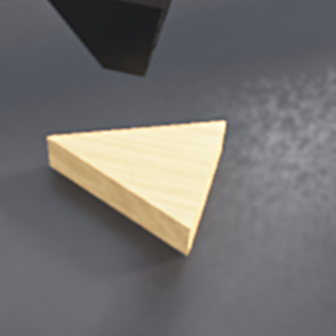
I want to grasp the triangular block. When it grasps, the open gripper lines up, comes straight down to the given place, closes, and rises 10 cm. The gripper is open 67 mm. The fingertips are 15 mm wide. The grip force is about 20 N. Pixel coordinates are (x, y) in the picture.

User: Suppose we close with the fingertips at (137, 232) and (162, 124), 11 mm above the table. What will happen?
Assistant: It's held firmly, and lifts cleanly.
